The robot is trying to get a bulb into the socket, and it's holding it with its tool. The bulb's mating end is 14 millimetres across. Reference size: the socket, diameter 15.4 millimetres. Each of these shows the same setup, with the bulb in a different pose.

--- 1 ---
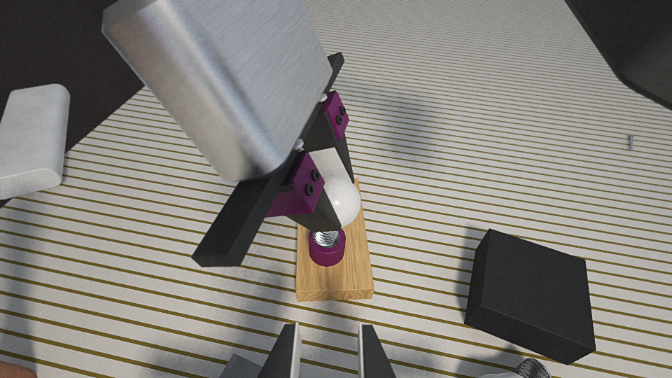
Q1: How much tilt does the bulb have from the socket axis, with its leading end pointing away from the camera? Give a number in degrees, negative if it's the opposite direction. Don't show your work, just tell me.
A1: -1
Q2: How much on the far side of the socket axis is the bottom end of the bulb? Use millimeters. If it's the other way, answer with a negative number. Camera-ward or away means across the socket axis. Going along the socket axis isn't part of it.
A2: -4.5
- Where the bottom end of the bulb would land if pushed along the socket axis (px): (323,243)
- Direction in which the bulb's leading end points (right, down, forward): [-0.21, 0.68, 0.71]

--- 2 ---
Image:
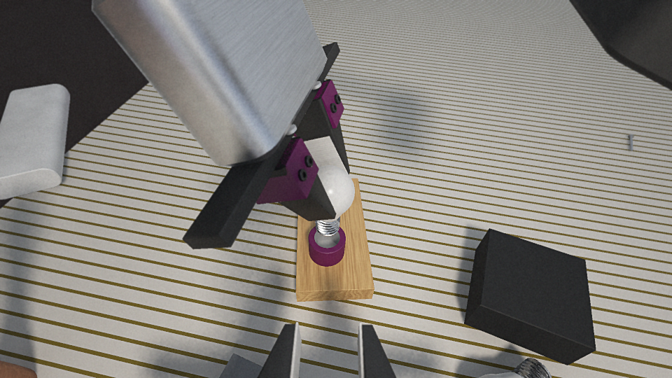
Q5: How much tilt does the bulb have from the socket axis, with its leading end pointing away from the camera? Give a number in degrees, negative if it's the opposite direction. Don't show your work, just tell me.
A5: 0
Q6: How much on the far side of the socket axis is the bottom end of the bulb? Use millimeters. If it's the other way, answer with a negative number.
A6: 0.0
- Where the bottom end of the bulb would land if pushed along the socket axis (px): (327,237)
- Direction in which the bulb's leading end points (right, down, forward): [-0.04, 0.68, 0.73]

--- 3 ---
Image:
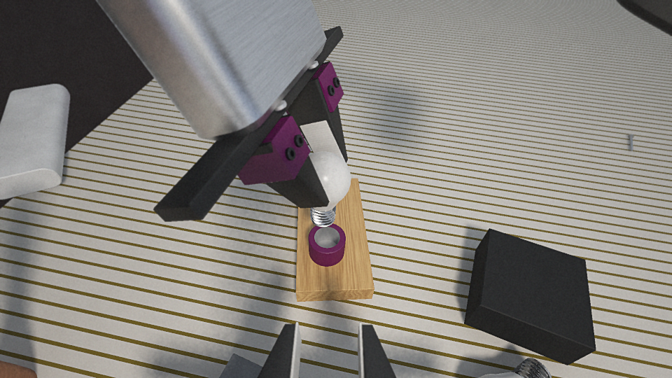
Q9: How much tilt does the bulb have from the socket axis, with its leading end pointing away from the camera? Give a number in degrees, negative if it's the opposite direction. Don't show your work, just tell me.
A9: -1
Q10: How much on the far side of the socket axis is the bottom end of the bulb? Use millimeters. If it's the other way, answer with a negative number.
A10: -0.7
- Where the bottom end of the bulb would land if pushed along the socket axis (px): (322,238)
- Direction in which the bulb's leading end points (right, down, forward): [-0.04, 0.69, 0.72]

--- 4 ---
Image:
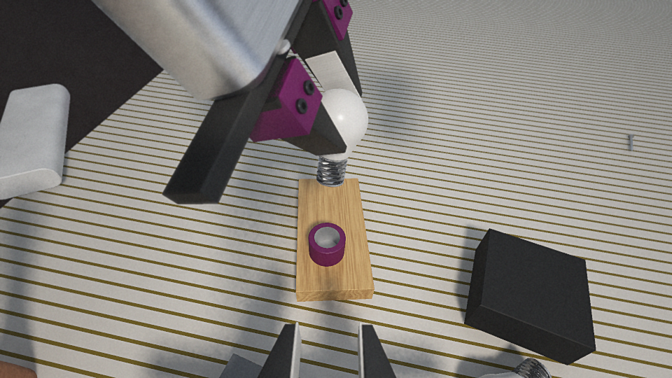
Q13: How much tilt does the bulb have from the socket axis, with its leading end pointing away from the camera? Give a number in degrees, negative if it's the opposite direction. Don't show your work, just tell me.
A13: -19
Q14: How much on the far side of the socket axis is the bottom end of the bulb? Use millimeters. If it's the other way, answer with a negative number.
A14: -2.0
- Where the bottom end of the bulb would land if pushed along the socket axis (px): (327,239)
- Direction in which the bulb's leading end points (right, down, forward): [-0.13, 0.88, 0.46]

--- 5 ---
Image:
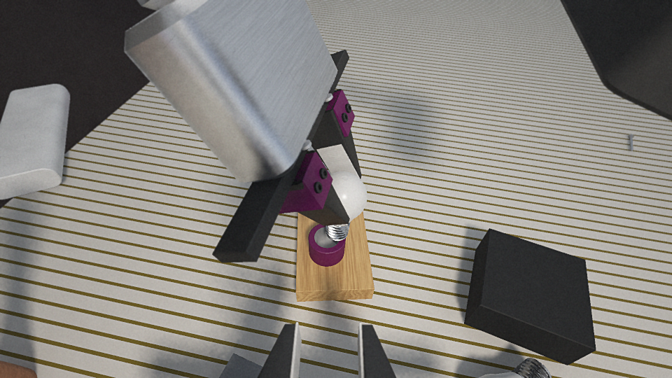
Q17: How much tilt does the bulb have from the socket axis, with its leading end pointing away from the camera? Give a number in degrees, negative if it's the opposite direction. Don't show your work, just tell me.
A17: -3
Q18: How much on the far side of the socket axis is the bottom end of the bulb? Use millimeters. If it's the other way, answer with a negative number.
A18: 1.7
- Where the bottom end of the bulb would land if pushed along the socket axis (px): (336,235)
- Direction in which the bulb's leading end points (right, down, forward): [-0.10, 0.72, 0.69]

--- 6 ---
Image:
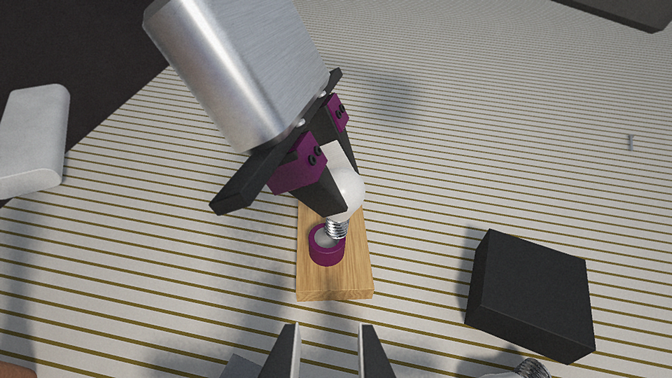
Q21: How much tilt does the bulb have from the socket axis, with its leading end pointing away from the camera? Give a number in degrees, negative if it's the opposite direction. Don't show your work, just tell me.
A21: -11
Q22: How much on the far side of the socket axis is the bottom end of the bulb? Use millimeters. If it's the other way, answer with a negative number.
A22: 3.2
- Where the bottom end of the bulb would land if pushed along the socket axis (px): (336,233)
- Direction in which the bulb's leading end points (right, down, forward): [-0.09, 0.81, 0.58]

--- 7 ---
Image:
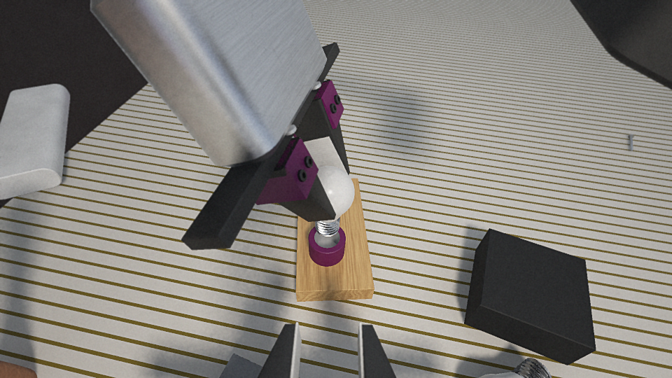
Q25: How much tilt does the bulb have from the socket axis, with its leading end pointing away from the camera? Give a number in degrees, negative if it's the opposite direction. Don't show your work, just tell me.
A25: 0
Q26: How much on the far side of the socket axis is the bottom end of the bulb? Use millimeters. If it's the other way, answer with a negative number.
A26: -0.5
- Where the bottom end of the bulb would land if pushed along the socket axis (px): (326,237)
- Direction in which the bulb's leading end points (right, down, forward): [-0.04, 0.68, 0.73]
